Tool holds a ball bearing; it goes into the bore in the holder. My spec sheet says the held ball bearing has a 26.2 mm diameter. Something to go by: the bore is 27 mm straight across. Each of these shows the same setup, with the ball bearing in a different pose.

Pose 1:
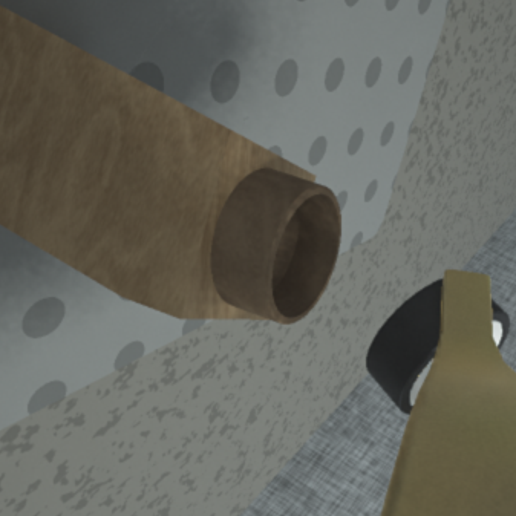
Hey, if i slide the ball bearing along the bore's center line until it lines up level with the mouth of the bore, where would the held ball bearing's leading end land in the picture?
(276, 276)

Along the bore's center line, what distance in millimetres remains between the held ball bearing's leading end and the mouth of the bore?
31.1 mm

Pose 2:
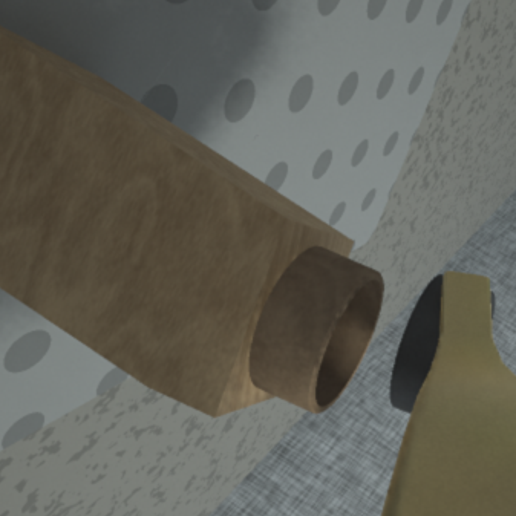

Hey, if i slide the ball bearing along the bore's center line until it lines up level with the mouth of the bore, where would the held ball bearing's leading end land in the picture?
(355, 313)

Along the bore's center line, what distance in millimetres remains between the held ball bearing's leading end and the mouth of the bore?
13.2 mm

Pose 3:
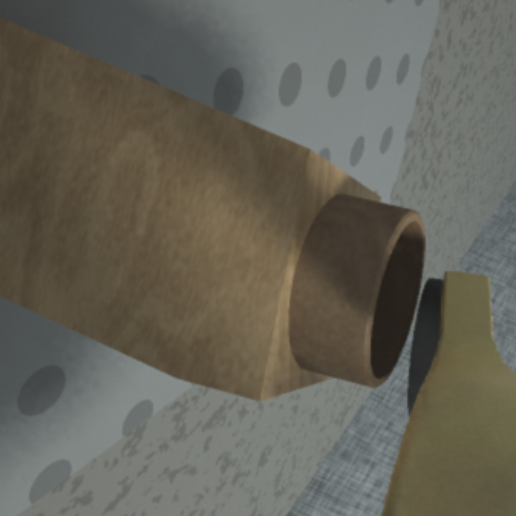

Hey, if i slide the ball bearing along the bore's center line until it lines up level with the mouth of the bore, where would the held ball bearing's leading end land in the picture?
(402, 343)

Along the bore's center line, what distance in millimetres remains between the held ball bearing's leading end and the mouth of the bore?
3.7 mm

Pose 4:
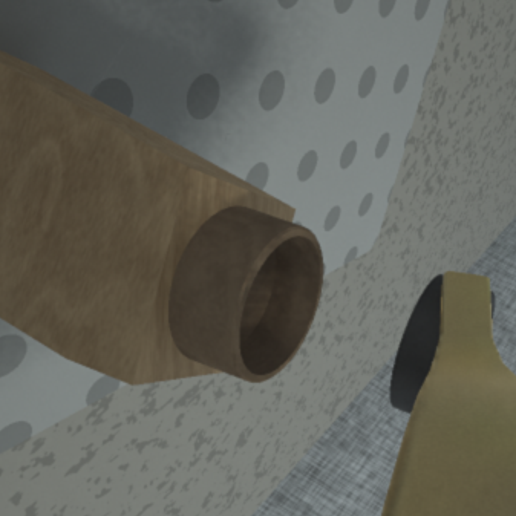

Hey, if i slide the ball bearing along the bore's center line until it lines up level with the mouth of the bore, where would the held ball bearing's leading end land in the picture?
(297, 297)

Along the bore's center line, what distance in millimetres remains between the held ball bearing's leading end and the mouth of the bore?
25.6 mm

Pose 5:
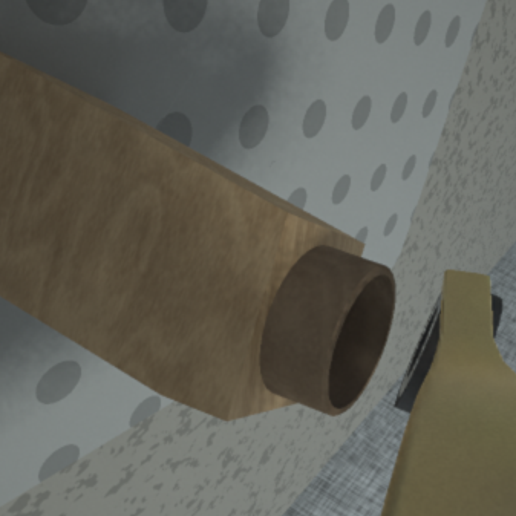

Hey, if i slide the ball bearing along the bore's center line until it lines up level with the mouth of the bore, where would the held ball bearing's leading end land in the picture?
(365, 320)

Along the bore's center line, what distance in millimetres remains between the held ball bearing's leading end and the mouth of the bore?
11.5 mm

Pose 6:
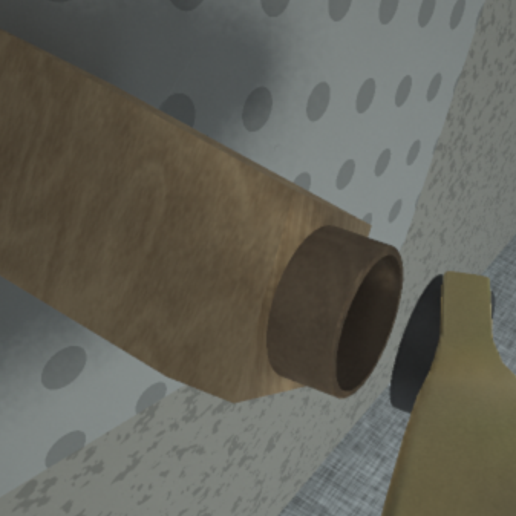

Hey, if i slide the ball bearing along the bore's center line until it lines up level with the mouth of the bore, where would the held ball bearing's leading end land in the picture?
(370, 324)

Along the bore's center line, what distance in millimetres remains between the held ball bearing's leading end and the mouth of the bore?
10.1 mm

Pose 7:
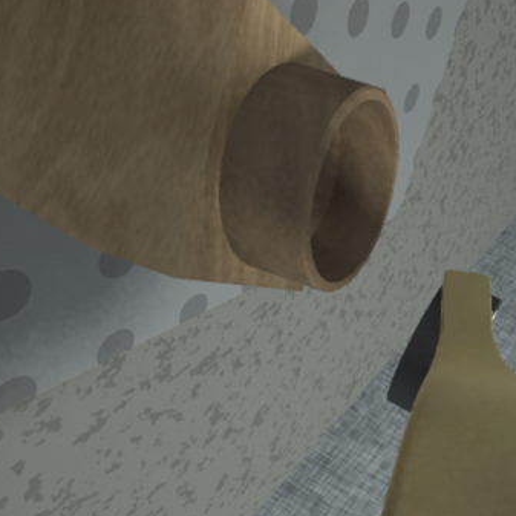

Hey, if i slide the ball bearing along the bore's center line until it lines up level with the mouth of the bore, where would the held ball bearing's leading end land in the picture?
(368, 319)

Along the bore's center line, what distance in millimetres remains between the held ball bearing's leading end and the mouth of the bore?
10.7 mm

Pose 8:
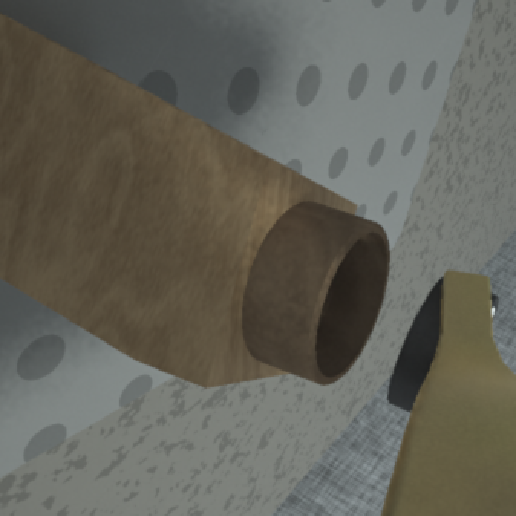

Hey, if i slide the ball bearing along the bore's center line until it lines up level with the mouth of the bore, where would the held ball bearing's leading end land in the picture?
(362, 318)

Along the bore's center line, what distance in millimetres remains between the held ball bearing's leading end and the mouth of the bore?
11.8 mm
